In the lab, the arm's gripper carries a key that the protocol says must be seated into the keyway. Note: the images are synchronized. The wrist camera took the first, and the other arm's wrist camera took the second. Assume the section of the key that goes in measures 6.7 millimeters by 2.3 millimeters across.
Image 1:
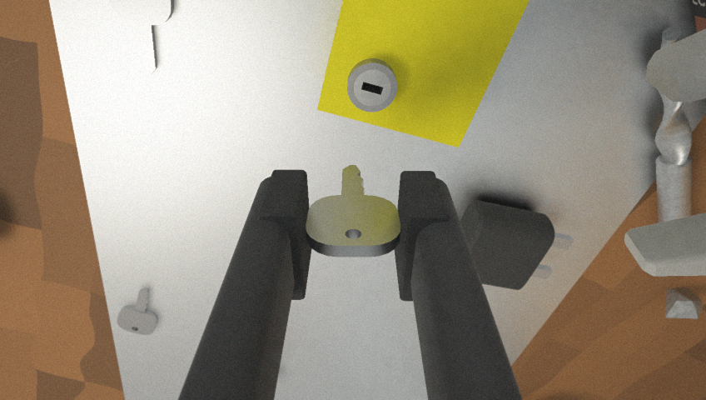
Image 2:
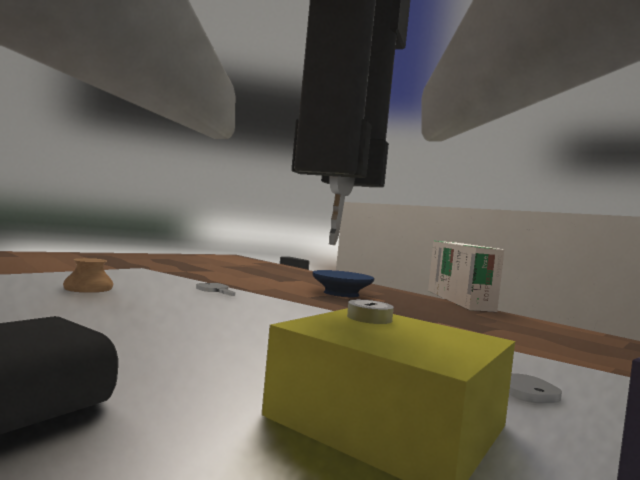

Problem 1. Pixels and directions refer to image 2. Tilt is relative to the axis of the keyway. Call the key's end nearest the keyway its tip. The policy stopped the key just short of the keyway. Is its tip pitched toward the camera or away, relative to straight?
Its tip is pitched away from the camera.

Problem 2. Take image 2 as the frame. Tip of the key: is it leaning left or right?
Left.

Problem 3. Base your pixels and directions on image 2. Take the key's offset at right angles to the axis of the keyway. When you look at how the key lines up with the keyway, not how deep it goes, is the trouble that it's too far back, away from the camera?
Yes

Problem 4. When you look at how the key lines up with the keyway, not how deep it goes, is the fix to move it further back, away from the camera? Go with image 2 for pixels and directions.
No

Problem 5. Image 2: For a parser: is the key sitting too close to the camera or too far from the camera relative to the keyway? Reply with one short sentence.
It is too far from the camera.

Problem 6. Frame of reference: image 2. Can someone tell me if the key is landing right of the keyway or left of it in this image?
It's landing left of it.
